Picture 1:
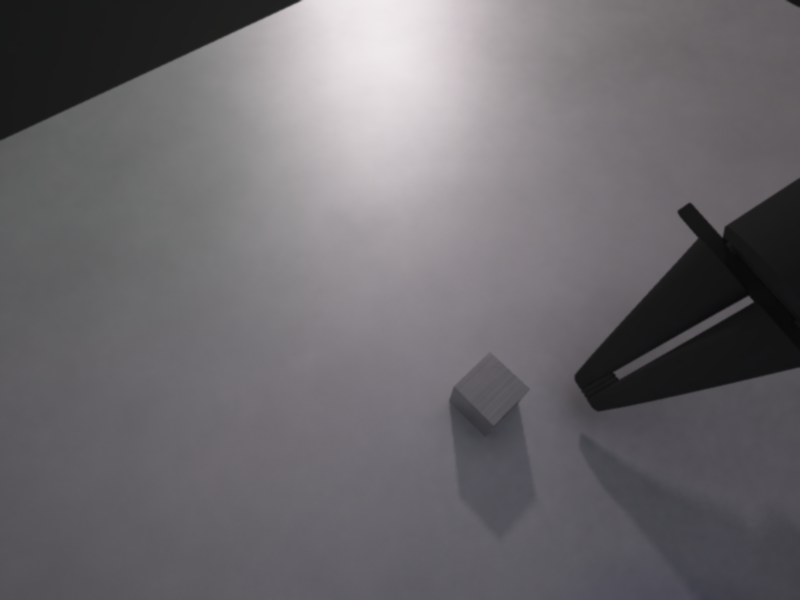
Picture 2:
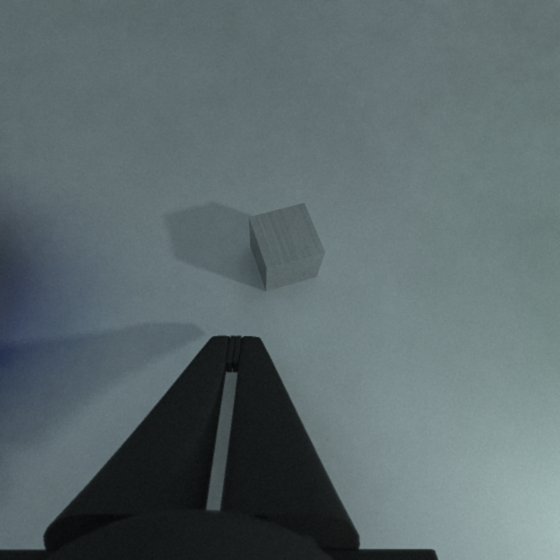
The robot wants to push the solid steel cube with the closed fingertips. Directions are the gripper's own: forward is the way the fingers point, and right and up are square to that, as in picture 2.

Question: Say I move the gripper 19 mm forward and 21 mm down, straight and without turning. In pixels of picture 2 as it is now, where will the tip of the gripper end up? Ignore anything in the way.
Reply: (240, 356)

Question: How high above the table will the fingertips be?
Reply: -15 mm

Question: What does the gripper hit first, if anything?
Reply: The table

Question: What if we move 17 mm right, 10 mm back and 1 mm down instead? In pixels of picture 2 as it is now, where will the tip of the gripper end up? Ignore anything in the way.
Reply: (282, 360)
